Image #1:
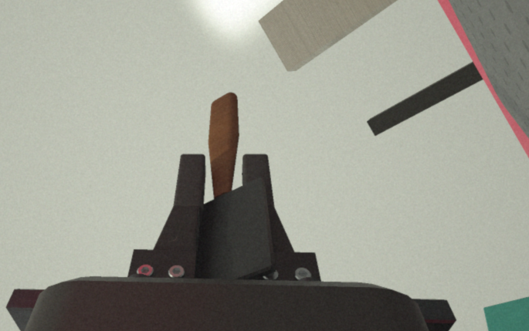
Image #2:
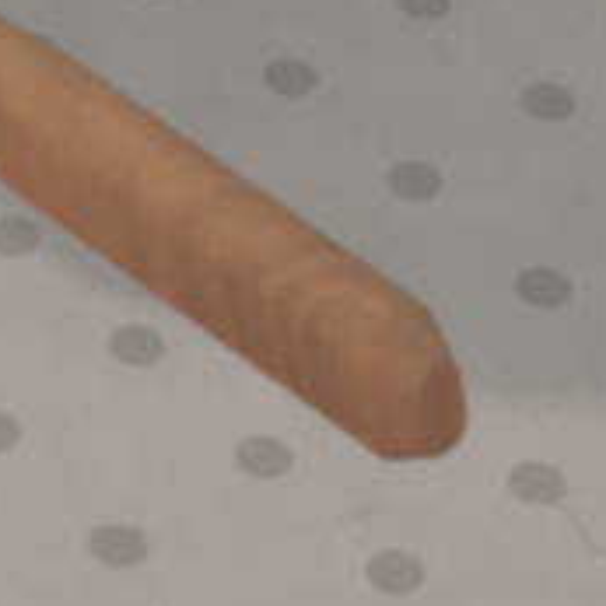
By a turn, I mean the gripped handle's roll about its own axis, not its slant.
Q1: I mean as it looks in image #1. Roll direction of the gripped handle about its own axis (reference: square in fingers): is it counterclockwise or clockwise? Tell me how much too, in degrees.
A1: counterclockwise, 31°
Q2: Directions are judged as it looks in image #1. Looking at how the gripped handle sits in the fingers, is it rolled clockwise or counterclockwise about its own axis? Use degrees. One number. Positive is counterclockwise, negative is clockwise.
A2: 31
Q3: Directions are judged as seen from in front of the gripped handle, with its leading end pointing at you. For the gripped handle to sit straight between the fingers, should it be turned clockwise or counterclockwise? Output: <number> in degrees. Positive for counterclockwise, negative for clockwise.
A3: 31
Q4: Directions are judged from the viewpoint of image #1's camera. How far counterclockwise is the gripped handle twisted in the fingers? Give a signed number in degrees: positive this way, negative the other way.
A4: 31
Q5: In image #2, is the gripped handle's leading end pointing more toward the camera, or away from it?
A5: toward
